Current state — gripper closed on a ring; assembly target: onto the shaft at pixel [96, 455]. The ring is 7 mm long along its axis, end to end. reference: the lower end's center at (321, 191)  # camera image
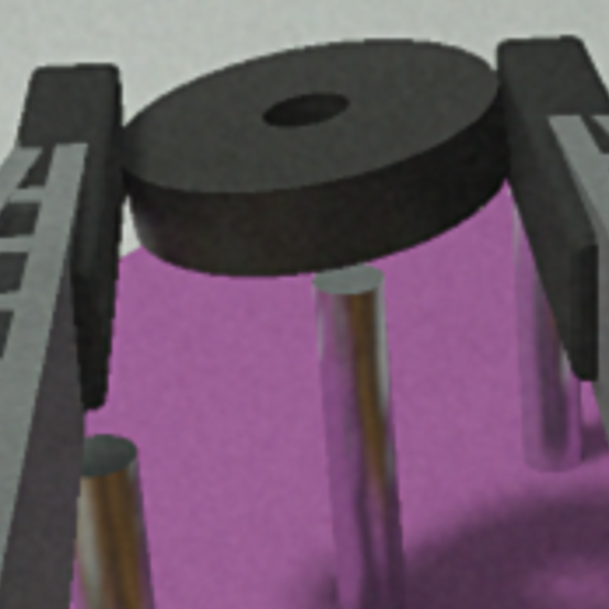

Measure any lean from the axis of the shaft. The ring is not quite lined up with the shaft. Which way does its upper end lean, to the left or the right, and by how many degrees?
To the left, 6.1°

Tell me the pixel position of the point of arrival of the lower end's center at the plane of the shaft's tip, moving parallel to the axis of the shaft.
(332, 321)

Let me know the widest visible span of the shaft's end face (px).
84

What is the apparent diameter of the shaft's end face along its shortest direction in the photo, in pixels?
41

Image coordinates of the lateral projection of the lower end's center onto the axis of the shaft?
(79, 314)

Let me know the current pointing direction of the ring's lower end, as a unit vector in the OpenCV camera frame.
[0.19, 0.93, 0.31]

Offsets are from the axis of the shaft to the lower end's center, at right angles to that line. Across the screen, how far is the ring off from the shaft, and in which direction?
19.7 mm to the right

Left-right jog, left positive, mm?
19.7 mm

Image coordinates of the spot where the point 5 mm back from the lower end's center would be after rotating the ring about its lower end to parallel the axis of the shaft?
(317, 135)

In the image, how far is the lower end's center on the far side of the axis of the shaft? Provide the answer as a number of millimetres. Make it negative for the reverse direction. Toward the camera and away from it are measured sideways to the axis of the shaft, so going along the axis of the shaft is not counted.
18.3

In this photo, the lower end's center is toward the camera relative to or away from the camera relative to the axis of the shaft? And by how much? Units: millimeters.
18.3 mm away
